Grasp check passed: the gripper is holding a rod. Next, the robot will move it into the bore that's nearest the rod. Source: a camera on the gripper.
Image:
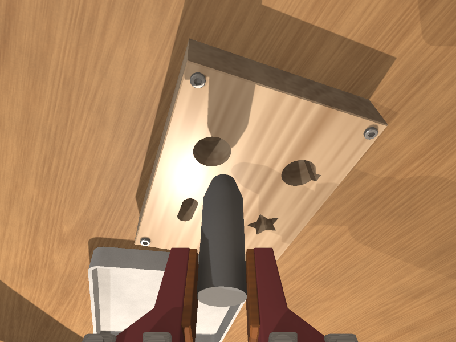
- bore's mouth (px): (212, 152)
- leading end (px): (223, 182)
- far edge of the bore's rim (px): (213, 166)
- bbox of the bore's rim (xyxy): [193, 136, 231, 166]
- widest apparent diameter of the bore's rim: 38 px
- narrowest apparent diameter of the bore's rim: 30 px
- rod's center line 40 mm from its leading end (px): (222, 271)
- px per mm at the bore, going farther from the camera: 1.8
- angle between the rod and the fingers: 8°
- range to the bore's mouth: 14.1 cm
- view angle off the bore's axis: 39°
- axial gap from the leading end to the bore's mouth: 1.31 cm
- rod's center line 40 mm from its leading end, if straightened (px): (229, 267)
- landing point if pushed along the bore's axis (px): (221, 162)
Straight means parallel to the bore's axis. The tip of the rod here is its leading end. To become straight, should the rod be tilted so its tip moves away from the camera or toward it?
It should be tilted so its tip moves away from the camera.
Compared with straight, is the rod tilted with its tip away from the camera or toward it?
It's tilted with its tip toward the camera.
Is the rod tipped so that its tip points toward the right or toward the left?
Its tip points toward the right.
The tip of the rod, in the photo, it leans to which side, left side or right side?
right
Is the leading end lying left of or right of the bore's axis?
right
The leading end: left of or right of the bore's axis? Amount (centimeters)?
right, 0.41 cm
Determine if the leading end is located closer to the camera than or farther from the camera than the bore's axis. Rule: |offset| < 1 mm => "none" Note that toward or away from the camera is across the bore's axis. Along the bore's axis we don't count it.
farther
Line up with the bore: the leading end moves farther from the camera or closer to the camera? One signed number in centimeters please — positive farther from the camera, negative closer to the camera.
-0.60
